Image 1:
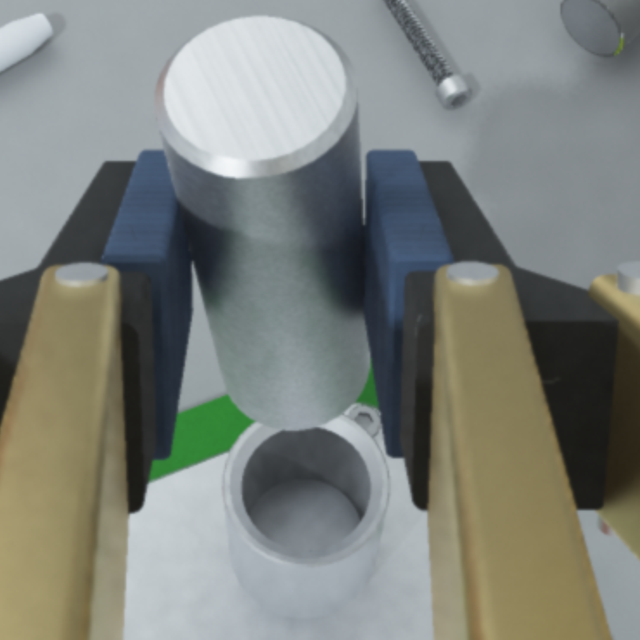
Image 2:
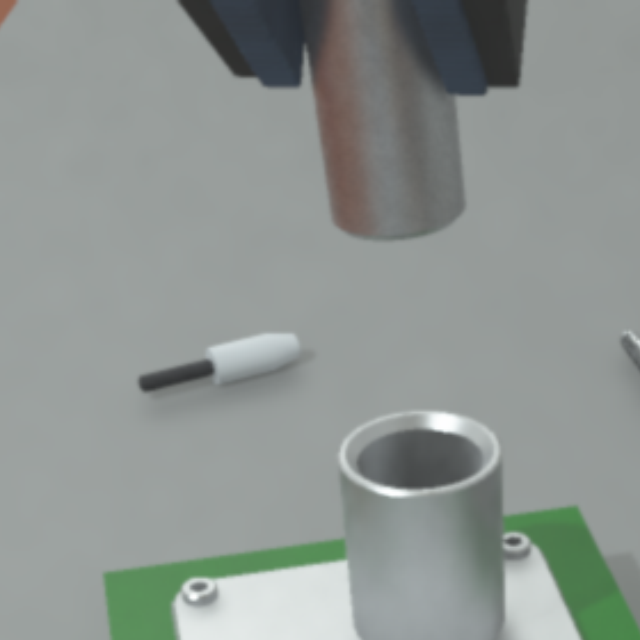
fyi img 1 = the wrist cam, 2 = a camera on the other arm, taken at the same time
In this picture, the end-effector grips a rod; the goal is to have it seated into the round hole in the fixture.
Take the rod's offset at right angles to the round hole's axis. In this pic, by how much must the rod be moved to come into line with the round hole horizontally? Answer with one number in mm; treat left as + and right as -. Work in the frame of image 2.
-1.0 mm
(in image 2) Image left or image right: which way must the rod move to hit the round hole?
Image right
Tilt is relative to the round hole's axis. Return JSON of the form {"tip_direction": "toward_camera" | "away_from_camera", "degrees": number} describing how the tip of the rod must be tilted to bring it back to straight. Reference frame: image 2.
{"tip_direction": "away_from_camera", "degrees": 4}
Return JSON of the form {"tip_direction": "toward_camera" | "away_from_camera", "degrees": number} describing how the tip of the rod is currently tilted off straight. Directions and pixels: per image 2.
{"tip_direction": "toward_camera", "degrees": 4}
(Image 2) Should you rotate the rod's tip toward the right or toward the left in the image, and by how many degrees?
Toward the left, 4°
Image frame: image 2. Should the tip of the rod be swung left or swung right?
It should be swung left.
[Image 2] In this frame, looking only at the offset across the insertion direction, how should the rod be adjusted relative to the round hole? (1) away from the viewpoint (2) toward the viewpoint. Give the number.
2
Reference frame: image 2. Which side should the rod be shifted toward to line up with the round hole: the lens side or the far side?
the lens side
